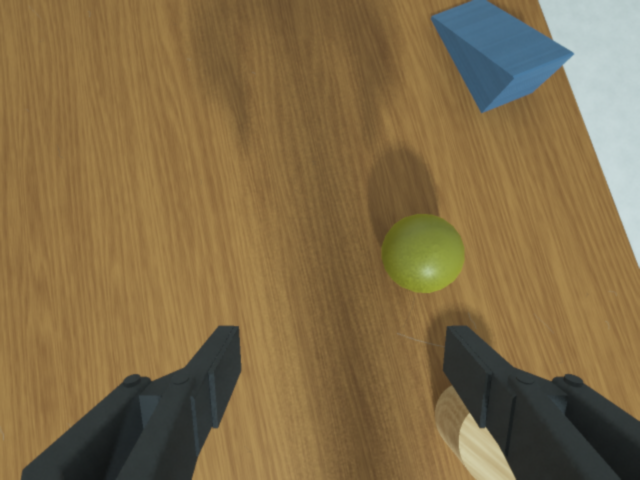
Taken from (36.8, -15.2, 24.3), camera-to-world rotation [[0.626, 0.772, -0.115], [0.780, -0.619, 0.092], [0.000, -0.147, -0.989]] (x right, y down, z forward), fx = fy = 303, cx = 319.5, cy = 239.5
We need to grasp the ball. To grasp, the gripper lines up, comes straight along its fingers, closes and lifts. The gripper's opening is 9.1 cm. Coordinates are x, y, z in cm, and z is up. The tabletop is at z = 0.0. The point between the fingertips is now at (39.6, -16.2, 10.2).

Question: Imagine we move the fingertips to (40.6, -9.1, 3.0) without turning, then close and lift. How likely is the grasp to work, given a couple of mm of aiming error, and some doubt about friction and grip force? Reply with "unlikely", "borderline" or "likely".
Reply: likely

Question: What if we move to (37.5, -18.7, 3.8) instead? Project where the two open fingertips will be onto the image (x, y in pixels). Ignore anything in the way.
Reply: (217, 326) and (355, 326)

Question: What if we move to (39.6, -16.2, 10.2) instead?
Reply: (240, 348) and (444, 348)
